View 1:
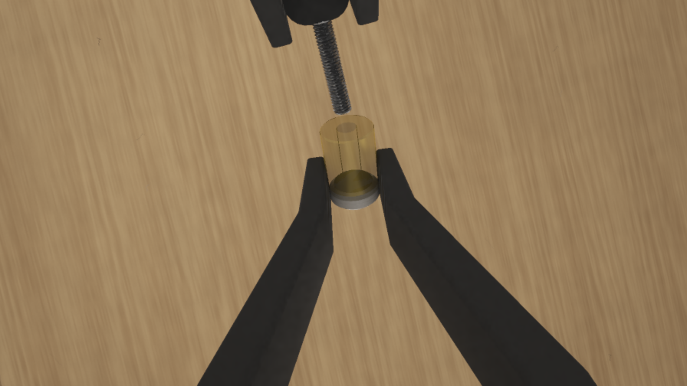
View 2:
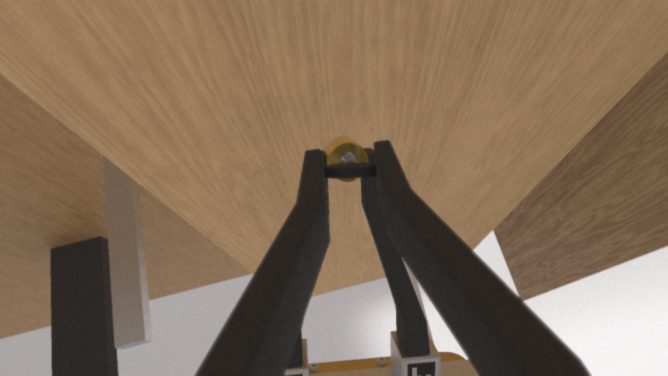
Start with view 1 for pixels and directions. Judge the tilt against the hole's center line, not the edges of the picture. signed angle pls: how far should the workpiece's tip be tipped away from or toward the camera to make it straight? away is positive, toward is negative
+3°
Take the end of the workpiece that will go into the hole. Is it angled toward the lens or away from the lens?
Toward the lens
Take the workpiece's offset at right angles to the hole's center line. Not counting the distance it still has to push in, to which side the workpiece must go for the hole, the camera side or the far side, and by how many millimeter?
To the camera side, 2 mm.
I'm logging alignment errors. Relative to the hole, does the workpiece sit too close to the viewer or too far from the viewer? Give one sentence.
It sits too far from the viewer.
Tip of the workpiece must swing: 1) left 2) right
1
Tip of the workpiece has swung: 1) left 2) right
2
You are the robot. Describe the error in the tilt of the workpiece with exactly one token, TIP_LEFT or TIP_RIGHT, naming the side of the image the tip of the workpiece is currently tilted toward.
TIP_RIGHT
